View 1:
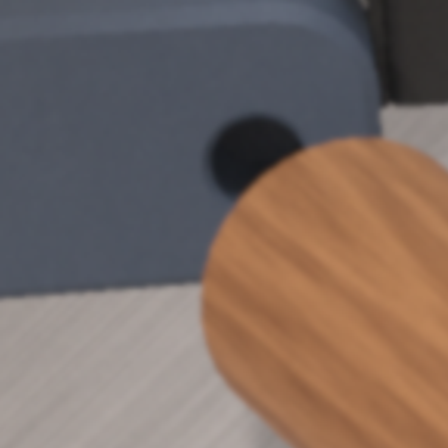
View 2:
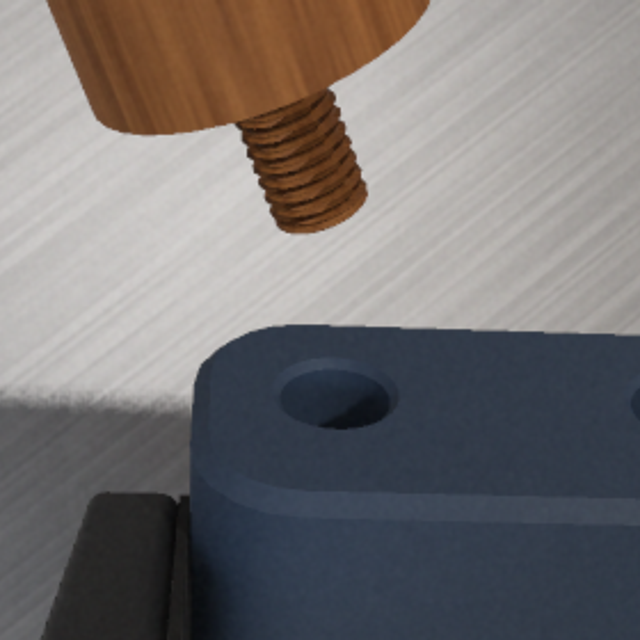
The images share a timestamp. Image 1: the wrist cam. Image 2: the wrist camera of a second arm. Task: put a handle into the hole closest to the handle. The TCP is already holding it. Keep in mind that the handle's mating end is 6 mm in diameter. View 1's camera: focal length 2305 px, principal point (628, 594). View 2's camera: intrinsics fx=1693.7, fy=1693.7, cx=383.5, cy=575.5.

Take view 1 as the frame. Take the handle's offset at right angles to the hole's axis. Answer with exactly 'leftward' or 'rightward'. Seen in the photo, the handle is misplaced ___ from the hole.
rightward

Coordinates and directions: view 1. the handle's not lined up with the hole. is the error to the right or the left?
to the right

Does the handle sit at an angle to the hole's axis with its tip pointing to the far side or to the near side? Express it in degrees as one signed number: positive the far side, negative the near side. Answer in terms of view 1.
0
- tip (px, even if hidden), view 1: (282, 231)
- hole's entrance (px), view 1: (259, 166)
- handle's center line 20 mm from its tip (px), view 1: (410, 343)
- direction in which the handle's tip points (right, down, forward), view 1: [-0.50, -0.46, 0.73]
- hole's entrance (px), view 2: (335, 392)
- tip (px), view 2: (322, 209)
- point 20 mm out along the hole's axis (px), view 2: (353, 96)
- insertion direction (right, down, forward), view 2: [-0.07, 0.77, 0.64]
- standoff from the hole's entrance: 1.29 cm
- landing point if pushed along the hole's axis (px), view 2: (313, 391)
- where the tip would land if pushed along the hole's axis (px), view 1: (279, 165)

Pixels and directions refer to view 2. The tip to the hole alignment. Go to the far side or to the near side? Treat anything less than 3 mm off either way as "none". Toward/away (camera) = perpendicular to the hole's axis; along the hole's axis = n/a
none
